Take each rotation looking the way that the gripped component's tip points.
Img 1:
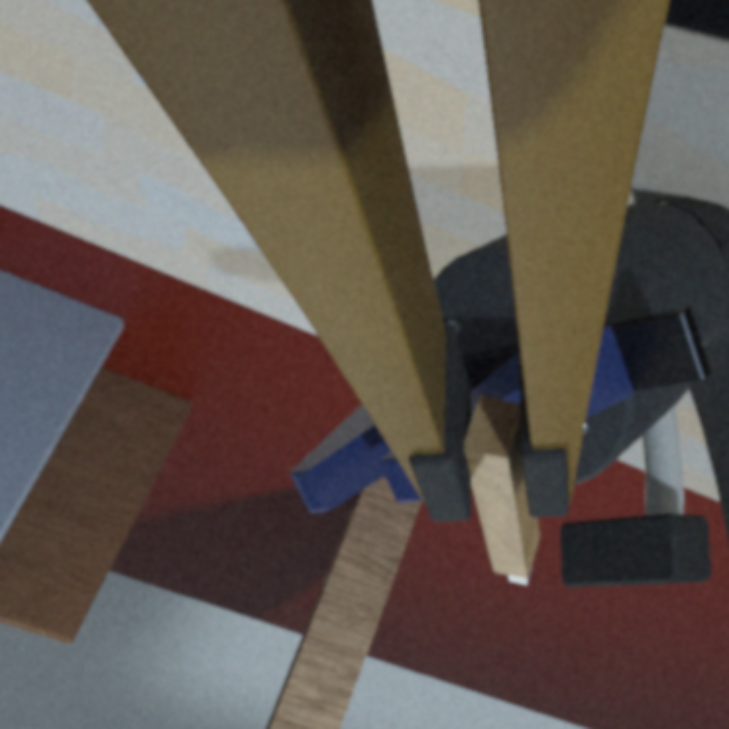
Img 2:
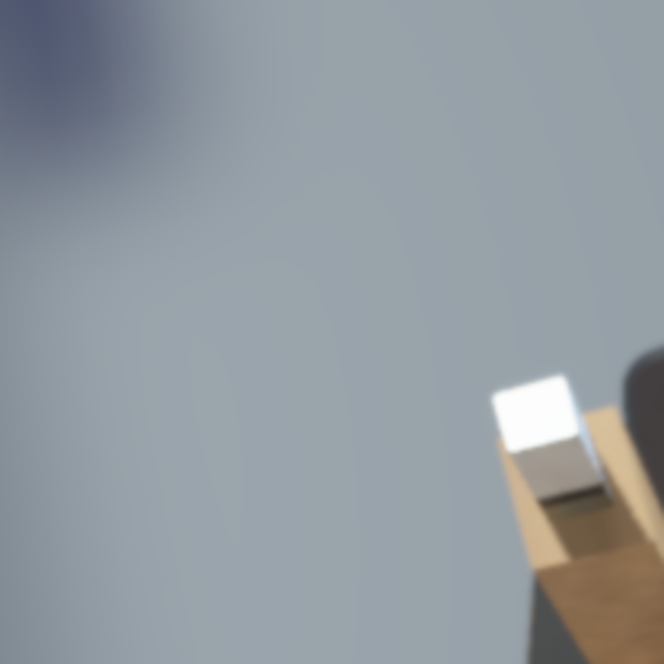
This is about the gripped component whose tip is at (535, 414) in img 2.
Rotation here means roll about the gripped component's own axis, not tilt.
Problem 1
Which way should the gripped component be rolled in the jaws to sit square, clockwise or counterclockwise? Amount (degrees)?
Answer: 16 degrees counterclockwise

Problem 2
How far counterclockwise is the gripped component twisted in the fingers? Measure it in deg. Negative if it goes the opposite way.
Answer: -16
